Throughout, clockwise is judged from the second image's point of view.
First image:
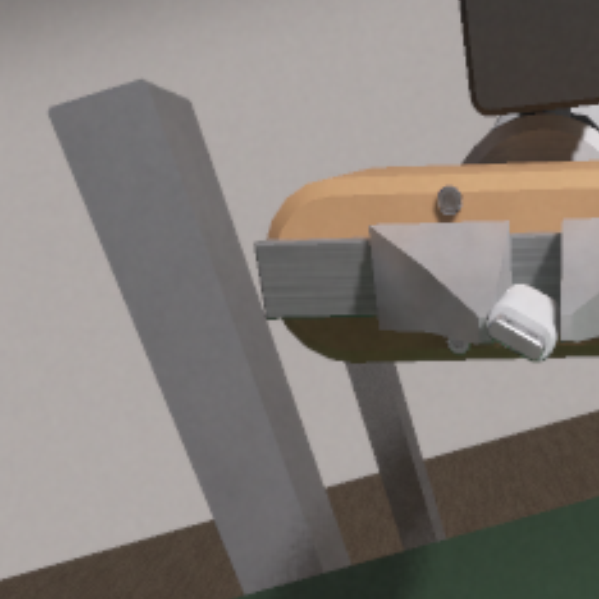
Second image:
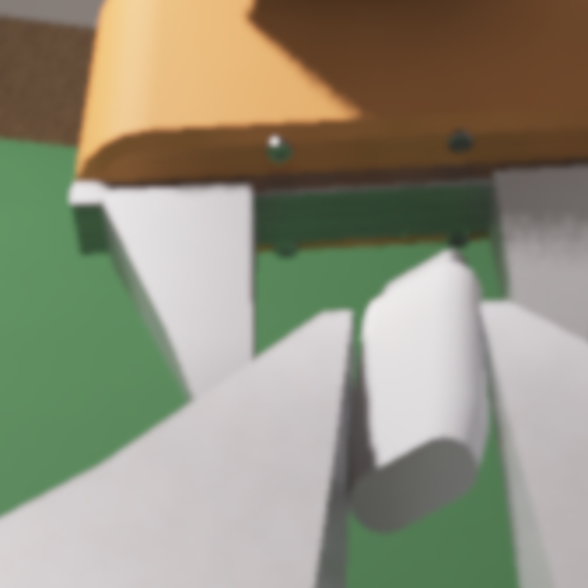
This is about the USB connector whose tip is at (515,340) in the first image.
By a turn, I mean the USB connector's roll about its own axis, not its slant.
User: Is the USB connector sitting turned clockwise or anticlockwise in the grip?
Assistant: Anticlockwise
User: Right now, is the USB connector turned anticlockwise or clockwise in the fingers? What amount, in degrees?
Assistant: 27.9° anticlockwise
